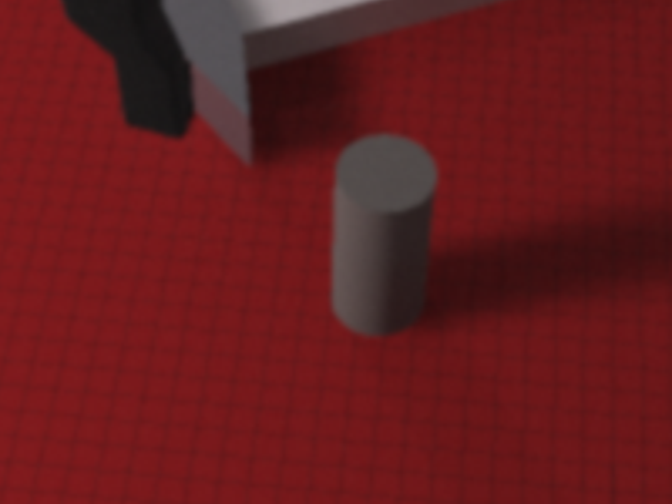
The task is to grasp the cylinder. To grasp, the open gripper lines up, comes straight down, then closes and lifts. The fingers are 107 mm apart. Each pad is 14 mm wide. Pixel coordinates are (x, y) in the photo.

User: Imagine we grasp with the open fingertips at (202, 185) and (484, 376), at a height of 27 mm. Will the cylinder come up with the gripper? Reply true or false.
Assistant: false
